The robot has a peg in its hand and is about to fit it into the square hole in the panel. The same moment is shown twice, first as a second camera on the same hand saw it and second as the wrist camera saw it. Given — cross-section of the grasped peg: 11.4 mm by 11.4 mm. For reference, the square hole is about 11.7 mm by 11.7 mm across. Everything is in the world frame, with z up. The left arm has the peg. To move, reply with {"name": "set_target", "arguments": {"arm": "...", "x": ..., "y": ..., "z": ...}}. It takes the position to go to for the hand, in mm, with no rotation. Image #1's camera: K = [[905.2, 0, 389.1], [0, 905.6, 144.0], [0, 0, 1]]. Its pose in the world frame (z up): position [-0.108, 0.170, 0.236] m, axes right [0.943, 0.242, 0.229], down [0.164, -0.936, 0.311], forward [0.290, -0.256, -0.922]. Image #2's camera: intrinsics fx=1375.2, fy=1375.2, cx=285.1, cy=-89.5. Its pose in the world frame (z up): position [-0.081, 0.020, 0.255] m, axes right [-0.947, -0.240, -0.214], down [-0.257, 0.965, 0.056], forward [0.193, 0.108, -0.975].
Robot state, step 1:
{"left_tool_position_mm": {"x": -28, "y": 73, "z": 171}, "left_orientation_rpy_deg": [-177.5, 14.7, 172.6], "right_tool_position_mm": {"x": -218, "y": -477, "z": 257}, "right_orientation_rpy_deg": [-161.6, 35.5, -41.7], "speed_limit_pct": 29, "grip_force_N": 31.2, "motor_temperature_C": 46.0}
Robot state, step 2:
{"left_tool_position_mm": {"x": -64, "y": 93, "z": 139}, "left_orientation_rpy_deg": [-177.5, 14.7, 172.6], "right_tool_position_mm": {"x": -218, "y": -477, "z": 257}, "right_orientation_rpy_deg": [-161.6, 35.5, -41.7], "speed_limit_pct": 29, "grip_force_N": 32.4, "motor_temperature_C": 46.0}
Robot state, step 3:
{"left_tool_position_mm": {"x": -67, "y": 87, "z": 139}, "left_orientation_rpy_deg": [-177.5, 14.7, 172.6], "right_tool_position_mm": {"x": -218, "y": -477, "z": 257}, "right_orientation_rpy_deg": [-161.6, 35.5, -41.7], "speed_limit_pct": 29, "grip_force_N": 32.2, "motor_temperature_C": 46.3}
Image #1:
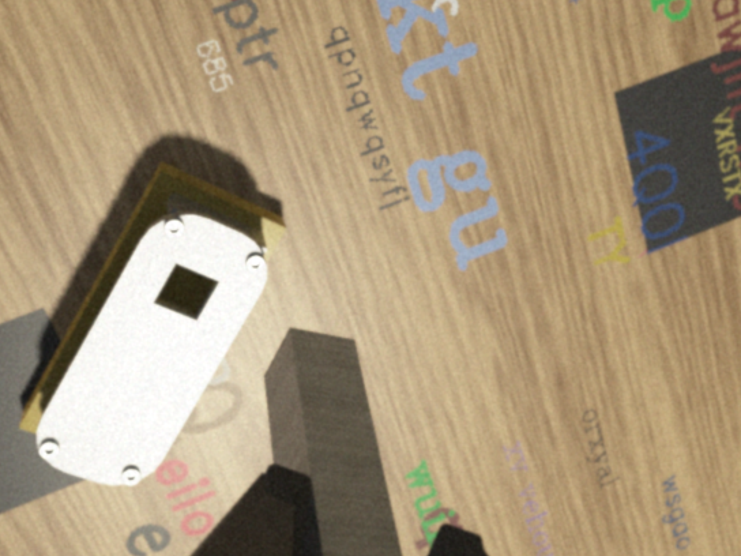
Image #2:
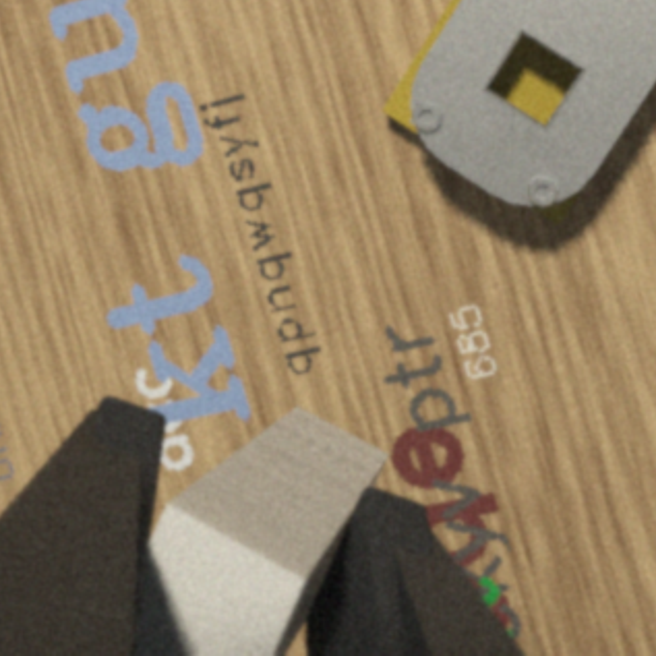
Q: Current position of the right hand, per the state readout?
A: {"x": -218, "y": -477, "z": 257}

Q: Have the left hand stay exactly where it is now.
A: {"name": "set_target", "arguments": {"arm": "left", "x": -67, "y": 87, "z": 139}}

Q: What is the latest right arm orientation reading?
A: [-161.6, 35.5, -41.7]

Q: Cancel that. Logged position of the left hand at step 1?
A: {"x": -28, "y": 73, "z": 171}

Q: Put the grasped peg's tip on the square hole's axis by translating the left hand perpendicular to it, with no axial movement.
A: {"name": "set_target", "arguments": {"arm": "left", "x": -79, "y": 53, "z": 139}}
